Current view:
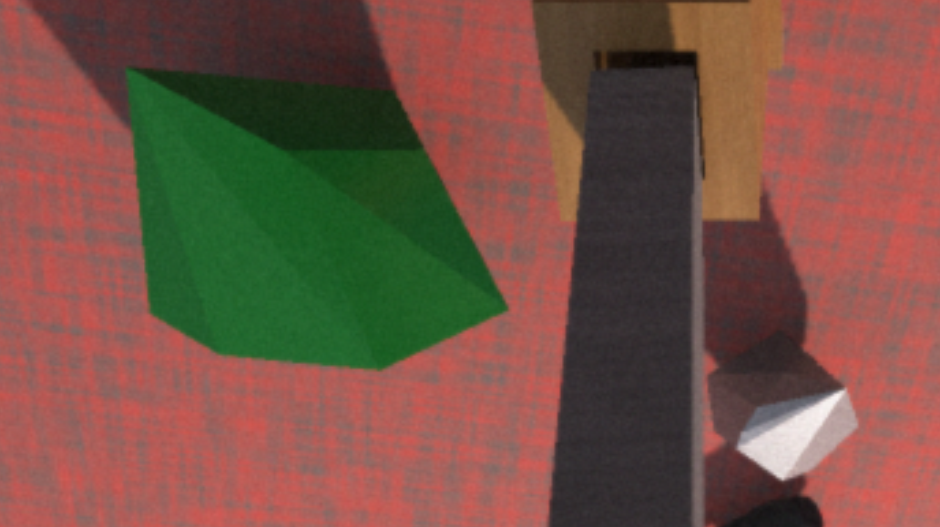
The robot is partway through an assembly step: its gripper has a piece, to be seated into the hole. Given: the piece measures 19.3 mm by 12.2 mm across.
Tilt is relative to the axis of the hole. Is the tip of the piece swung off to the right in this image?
No.

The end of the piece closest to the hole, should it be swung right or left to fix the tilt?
It should be swung right.

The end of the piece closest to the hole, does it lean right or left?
It leans left.

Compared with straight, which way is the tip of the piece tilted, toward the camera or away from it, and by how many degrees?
Toward the camera, 3°

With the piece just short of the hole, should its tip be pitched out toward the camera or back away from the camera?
Back away from the camera
